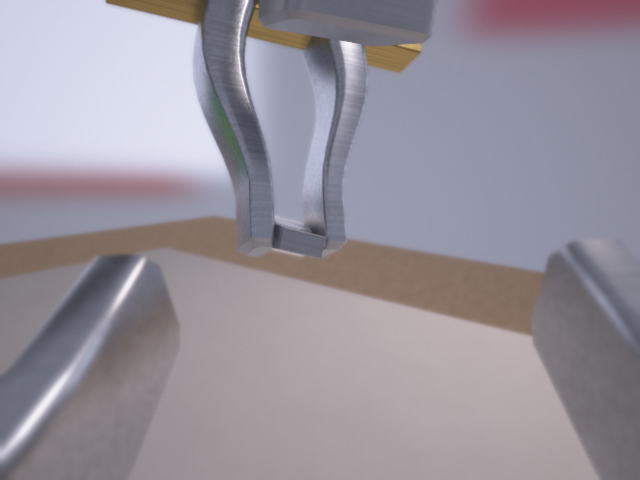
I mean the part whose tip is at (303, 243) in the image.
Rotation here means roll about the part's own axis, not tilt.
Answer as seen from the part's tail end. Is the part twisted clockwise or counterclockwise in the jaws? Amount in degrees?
counterclockwise, 10°
